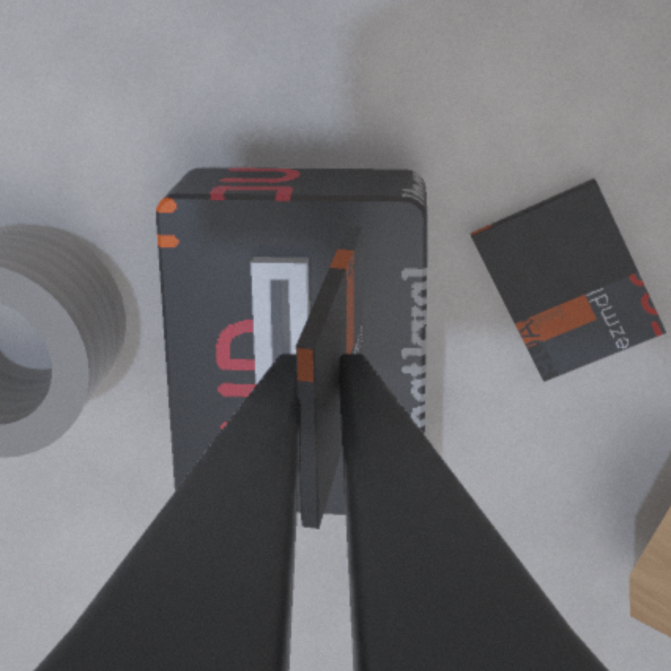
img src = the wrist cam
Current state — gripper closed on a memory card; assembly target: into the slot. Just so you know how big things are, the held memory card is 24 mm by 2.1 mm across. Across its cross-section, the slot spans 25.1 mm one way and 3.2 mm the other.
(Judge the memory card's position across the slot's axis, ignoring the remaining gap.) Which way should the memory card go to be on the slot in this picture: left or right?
left
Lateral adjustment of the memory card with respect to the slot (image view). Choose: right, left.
Left
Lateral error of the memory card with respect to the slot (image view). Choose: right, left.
Right
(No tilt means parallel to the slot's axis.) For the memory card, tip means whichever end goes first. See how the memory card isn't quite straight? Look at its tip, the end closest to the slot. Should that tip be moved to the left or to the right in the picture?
Left
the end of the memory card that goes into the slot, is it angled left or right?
right
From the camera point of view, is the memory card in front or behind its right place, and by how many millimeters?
In front, 19.0 mm
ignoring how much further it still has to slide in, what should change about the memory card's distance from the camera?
make it farther
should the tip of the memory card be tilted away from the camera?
yes
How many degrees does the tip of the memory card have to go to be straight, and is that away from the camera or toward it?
6°, away from the camera
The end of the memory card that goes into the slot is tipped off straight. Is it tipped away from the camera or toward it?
toward
